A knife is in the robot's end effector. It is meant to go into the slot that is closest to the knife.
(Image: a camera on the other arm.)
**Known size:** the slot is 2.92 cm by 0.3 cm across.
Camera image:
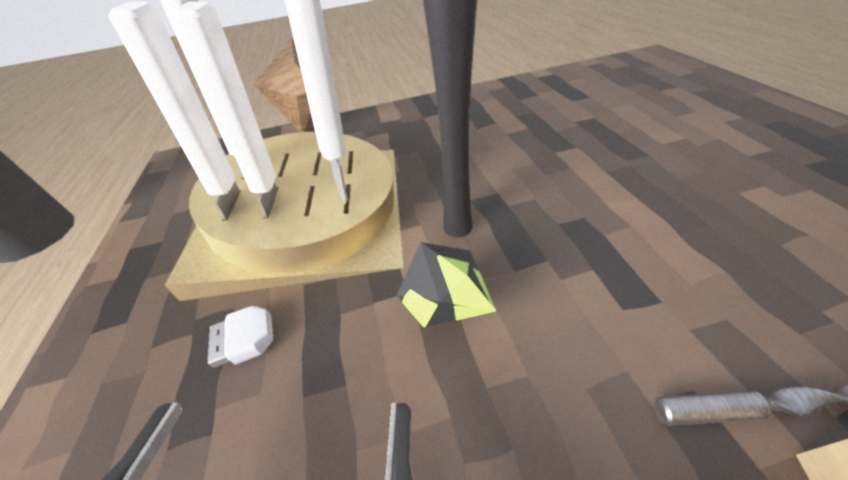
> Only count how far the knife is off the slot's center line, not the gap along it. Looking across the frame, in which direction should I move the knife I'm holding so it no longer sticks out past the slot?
To the right.
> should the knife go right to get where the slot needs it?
yes
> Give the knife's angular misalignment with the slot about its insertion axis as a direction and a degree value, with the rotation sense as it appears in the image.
anticlockwise 19 deg
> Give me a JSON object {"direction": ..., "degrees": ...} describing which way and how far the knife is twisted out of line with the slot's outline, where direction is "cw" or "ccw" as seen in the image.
{"direction": "ccw", "degrees": 19}
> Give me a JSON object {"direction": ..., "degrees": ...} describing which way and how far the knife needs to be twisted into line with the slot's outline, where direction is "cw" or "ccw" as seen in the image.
{"direction": "cw", "degrees": 19}
